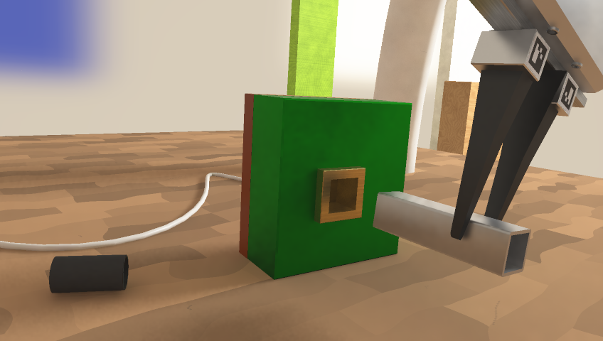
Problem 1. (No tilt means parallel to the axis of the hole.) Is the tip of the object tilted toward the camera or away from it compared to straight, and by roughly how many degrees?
Toward the camera, 6°

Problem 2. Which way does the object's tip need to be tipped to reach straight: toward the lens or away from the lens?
Away from the lens, by 6°.

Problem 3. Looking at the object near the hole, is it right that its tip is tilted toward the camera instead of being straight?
Yes

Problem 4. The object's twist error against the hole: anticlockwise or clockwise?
The twist error is clockwise.

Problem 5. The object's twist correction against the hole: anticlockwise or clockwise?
The twist correction is anticlockwise.

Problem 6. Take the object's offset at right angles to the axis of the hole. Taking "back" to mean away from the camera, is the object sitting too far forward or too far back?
too far back

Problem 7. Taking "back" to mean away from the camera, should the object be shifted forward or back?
forward

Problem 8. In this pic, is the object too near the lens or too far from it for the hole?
Too far

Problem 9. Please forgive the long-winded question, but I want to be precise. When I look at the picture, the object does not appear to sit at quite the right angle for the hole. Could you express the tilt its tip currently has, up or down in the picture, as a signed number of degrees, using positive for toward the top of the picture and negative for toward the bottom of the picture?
-2°

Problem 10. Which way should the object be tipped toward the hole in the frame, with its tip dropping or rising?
rising

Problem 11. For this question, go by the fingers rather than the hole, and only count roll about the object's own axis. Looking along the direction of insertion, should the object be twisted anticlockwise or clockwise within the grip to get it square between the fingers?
clockwise

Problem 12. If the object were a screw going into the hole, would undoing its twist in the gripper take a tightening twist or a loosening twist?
It would take a tightening twist of 17 degrees.

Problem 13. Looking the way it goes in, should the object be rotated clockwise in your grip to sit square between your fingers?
Yes
